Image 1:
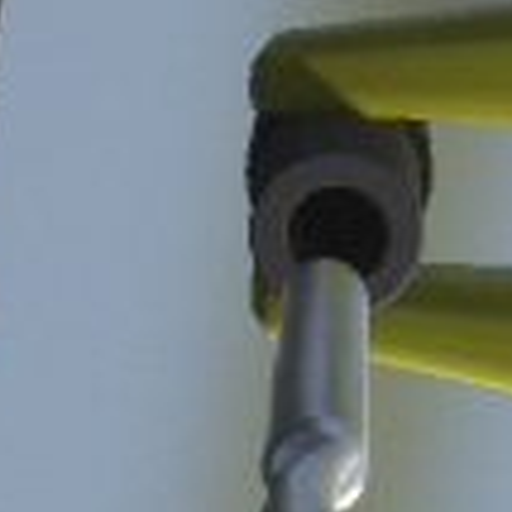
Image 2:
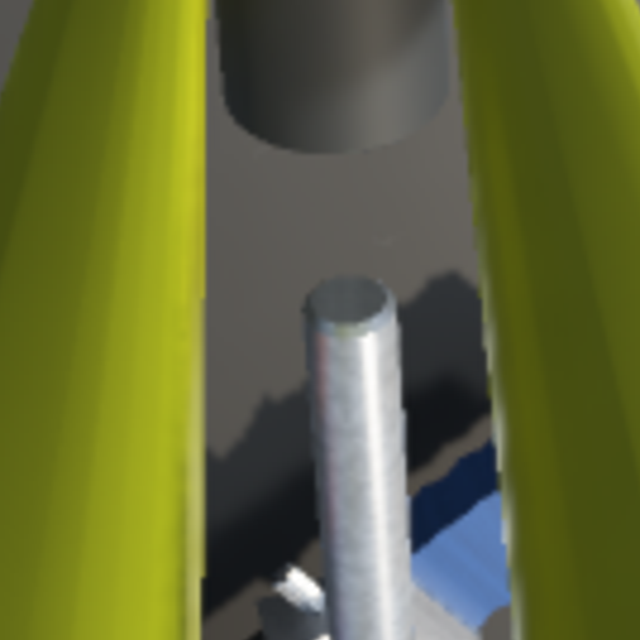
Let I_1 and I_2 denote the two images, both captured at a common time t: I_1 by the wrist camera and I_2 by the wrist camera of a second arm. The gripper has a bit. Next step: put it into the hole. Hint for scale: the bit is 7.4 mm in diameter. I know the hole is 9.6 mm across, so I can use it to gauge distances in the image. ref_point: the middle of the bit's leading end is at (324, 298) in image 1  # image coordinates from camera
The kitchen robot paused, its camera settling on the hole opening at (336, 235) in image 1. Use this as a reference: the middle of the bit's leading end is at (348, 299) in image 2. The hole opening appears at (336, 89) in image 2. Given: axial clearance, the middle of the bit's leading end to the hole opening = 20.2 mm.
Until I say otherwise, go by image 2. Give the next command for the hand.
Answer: It's lined up and straight, so slide it straight in.
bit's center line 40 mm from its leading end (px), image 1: (313, 472)
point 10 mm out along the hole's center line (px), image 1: (334, 266)
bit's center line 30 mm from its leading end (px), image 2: (367, 579)
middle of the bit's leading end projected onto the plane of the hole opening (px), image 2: (334, 84)
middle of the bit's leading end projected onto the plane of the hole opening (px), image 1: (328, 234)
